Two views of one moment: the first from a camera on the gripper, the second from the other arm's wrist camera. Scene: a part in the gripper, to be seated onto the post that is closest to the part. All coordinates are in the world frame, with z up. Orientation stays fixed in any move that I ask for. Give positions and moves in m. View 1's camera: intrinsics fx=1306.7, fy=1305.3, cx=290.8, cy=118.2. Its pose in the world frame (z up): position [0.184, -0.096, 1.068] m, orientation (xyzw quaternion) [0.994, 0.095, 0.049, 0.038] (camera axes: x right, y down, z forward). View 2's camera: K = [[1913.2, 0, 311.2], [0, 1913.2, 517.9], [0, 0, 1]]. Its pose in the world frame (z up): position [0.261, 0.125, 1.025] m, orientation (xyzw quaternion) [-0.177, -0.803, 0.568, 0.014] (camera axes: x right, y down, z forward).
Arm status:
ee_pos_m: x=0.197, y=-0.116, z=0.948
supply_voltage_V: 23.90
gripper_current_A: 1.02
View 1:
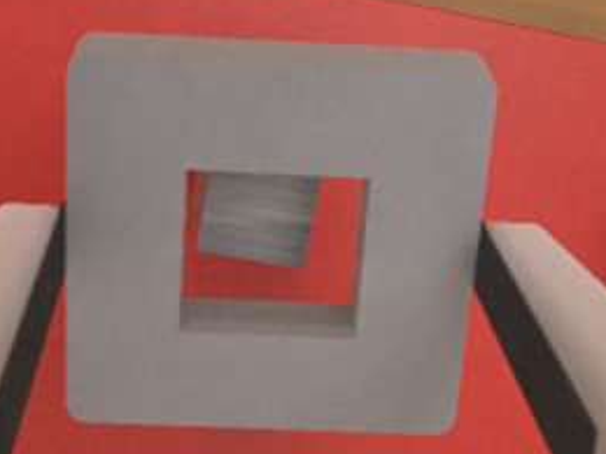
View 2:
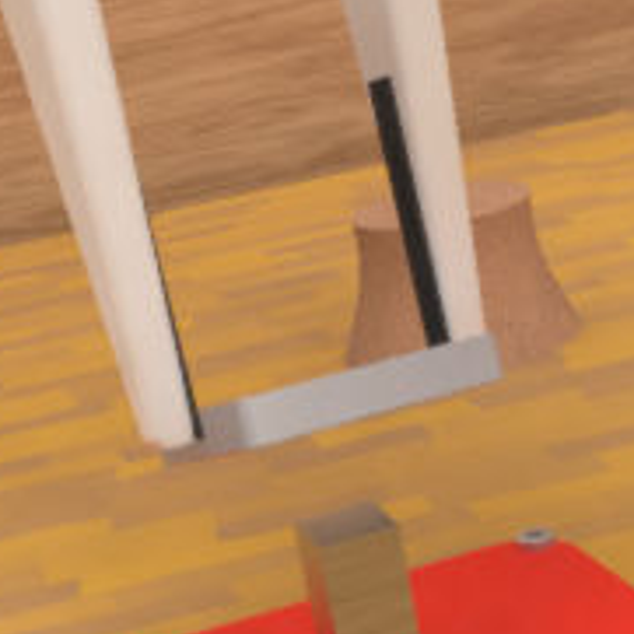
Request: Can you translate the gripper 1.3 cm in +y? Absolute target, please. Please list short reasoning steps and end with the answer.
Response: Now at x=0.197, y=-0.116, z=0.948
Move by x=0.000, y=0.013, z=0.000
x: 0.197 + 0.000 = 0.197
y: -0.116 + 0.013 = -0.103
z: 0.948 + 0.000 = 0.948
=> x=0.197, y=-0.103, z=0.948
